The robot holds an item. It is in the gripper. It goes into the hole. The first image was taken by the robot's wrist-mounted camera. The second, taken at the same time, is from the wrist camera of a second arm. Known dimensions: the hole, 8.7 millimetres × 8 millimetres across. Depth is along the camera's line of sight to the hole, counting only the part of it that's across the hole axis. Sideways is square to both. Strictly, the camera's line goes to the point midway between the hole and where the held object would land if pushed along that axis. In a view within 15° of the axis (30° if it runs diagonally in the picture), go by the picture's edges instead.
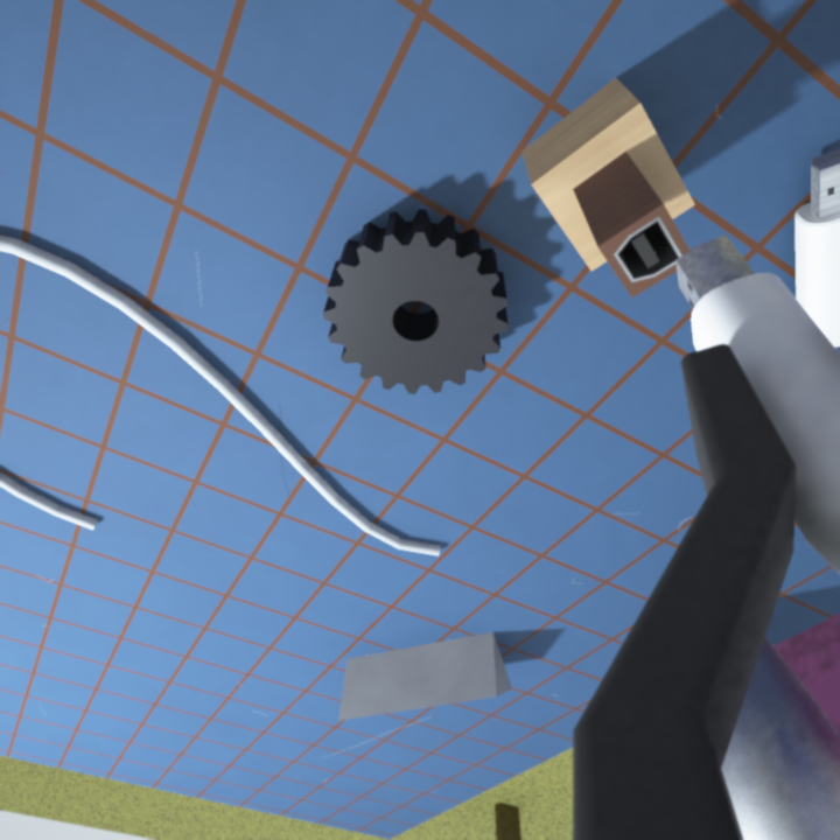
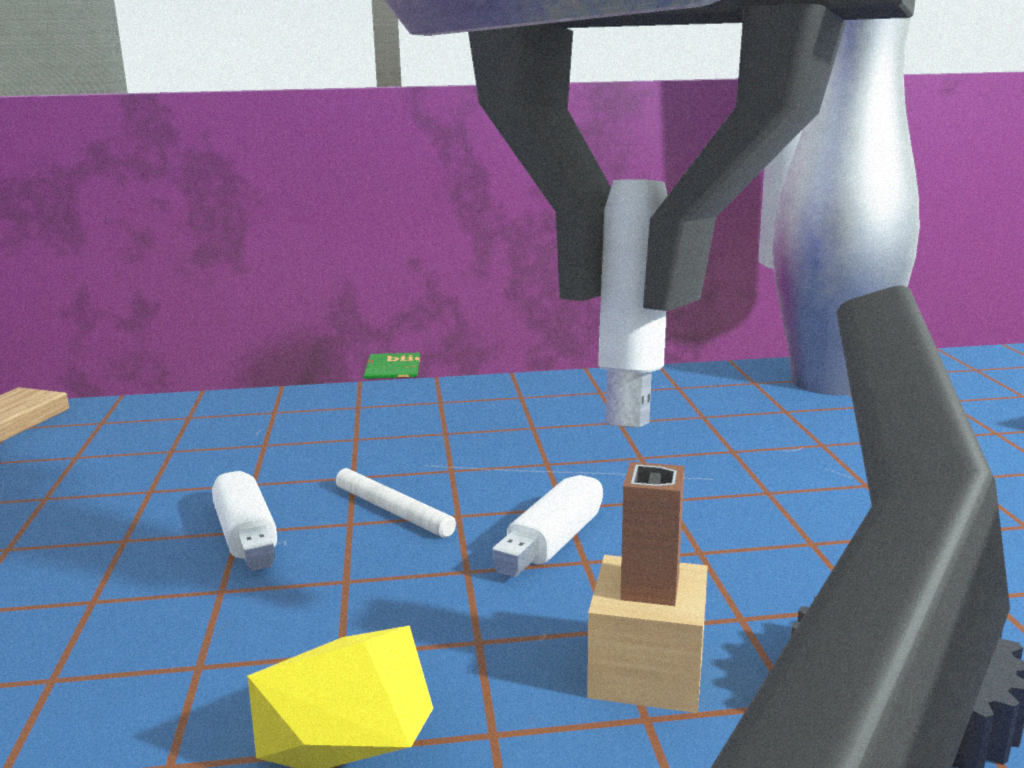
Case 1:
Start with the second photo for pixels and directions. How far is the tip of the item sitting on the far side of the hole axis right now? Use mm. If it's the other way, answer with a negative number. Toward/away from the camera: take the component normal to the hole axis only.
0.3

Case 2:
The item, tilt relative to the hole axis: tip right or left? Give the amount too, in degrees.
left, 1°

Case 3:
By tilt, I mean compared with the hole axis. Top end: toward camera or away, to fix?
toward

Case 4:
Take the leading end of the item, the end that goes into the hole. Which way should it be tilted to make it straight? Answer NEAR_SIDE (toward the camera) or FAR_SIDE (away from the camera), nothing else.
FAR_SIDE

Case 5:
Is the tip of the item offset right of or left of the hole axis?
left

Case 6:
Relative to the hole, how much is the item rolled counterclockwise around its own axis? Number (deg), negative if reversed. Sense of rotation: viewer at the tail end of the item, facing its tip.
-16
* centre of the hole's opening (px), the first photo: (646, 253)
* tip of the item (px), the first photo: (700, 263)
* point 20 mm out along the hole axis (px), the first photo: (680, 312)
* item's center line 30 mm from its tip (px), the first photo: (798, 408)
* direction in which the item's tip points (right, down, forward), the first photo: [-0.09, -0.76, 0.65]
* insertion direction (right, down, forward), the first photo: [0.04, -0.65, 0.76]
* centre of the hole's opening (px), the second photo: (654, 475)
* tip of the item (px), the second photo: (628, 423)
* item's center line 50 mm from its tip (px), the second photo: (638, 184)
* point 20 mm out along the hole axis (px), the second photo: (657, 388)
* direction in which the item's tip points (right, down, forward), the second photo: [-0.03, 0.99, 0.14]
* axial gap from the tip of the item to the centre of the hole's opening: 11.7 mm
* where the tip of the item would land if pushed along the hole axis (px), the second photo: (627, 473)
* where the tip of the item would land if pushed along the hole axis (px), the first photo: (678, 232)

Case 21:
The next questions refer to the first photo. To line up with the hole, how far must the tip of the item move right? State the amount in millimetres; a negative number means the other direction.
-5.9
